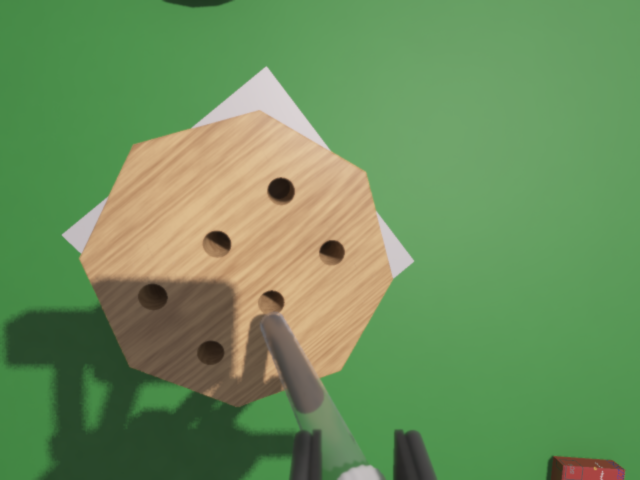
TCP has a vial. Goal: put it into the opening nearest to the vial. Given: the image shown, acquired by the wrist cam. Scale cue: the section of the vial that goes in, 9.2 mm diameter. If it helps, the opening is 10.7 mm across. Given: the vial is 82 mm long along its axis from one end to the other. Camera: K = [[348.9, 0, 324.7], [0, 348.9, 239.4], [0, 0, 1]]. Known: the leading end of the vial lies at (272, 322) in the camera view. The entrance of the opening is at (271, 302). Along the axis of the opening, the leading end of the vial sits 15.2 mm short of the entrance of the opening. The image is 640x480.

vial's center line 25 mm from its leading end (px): (288, 357)
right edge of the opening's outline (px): (284, 302)
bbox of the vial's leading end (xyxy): [260, 311, 283, 333]
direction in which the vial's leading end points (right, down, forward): [-0.34, -0.19, 0.92]
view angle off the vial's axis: 26.7 deg
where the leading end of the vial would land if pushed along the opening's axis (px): (271, 307)
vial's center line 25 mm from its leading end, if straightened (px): (272, 357)
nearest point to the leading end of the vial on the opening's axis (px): (271, 317)
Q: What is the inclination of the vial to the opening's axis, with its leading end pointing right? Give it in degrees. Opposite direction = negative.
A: -11.0
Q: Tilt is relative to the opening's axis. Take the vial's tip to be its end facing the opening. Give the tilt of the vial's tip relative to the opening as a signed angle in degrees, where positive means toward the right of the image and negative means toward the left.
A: -11.0°
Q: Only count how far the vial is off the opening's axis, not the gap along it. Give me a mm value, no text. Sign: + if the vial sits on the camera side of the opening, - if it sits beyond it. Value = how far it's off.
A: -2
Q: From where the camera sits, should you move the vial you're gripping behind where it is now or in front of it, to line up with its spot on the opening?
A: In front
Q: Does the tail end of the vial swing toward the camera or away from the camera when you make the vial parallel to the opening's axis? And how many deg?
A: 0.8 deg toward
